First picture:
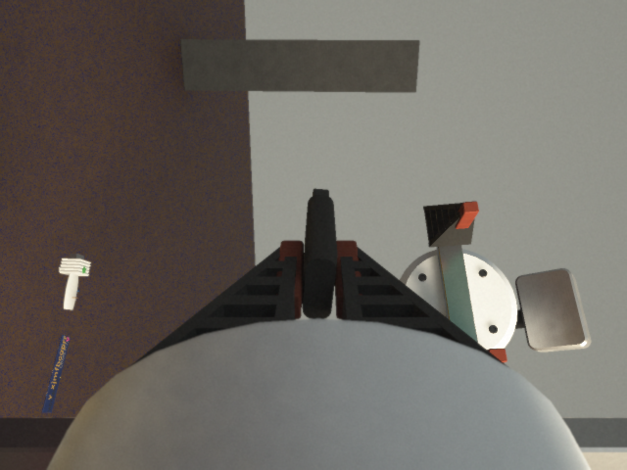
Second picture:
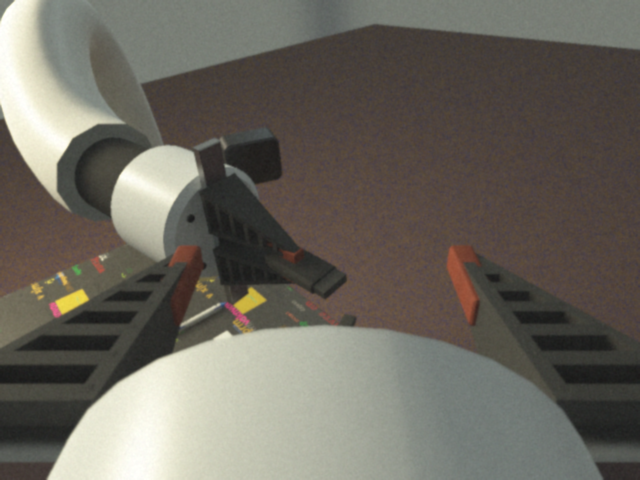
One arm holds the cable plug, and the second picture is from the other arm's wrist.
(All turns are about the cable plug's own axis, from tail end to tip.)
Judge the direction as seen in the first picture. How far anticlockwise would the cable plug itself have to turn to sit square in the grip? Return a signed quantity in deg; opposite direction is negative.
5
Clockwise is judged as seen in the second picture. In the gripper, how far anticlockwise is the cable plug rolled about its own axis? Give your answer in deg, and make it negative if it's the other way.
5
